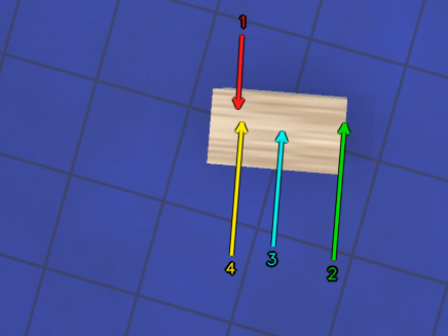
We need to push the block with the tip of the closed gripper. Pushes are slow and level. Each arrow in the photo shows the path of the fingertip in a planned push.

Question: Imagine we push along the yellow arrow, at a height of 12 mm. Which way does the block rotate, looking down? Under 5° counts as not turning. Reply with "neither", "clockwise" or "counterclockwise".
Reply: clockwise
